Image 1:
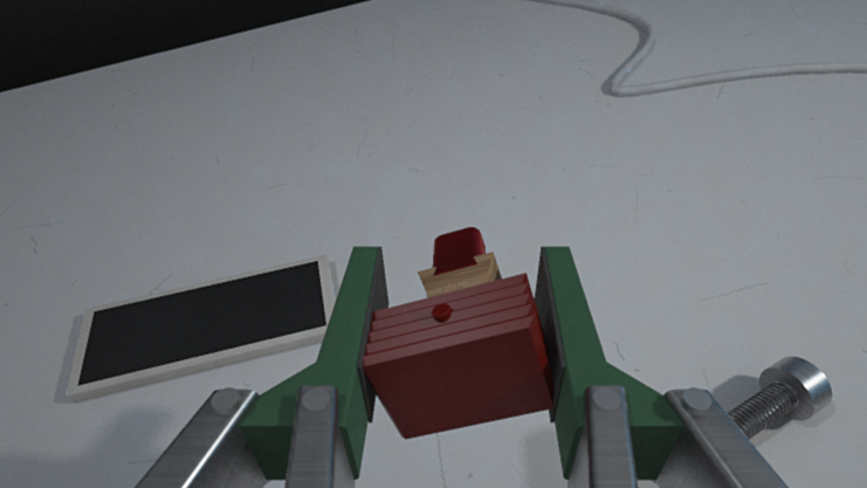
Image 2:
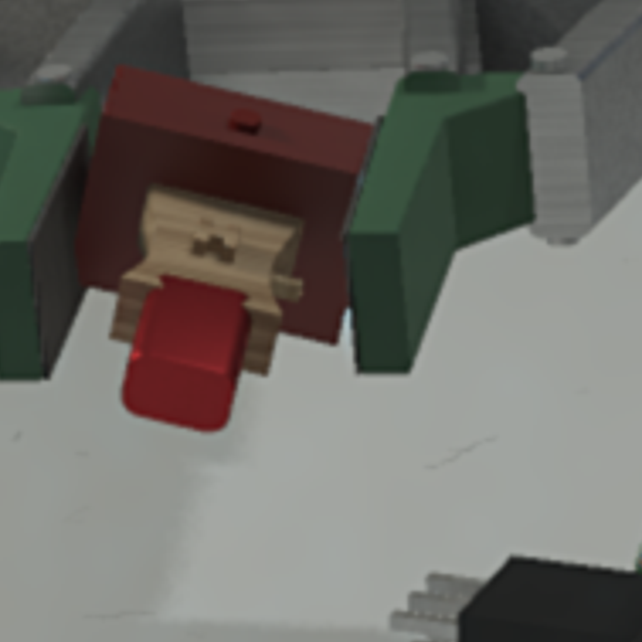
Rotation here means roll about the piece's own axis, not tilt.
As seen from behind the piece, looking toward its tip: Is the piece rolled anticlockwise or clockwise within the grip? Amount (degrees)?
Anticlockwise, 17°
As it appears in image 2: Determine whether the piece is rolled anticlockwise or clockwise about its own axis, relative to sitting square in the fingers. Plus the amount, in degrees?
Clockwise, 17°
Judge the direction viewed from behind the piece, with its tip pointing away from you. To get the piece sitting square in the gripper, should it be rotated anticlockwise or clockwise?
Clockwise
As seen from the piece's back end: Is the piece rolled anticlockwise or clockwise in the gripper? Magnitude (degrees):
Anticlockwise, 17°
